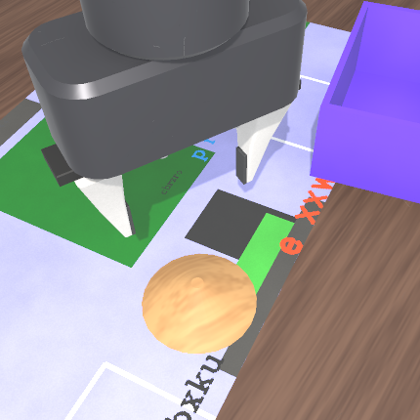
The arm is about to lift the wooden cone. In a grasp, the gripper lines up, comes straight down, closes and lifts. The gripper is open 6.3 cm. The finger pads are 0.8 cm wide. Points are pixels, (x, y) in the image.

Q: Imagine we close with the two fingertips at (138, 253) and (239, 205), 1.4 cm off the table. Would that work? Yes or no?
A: No
